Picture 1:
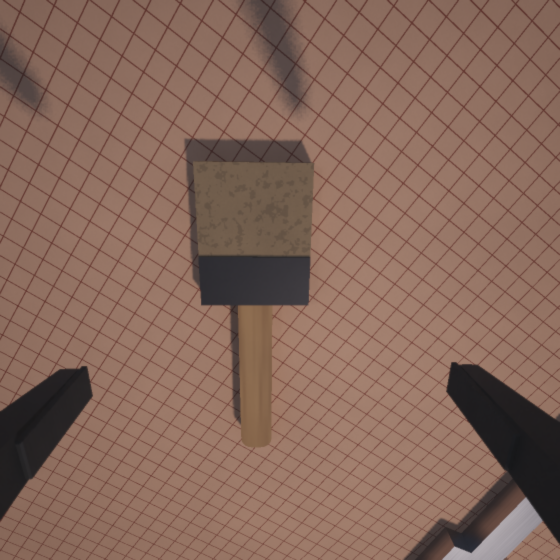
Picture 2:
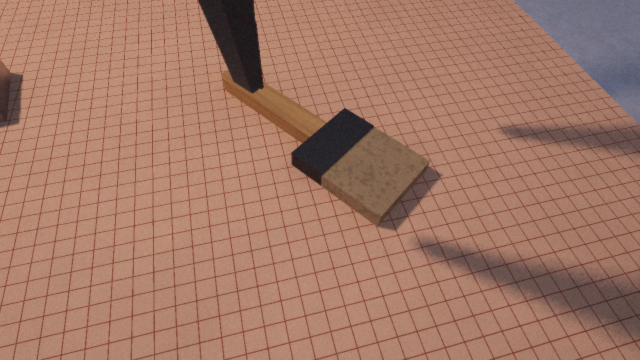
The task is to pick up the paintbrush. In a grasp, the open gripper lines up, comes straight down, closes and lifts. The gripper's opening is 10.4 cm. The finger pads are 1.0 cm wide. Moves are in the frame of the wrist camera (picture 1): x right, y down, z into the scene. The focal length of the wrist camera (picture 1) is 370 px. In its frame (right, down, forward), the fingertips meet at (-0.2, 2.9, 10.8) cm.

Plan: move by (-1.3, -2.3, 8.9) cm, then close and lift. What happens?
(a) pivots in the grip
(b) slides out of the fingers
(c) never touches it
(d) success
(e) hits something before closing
d
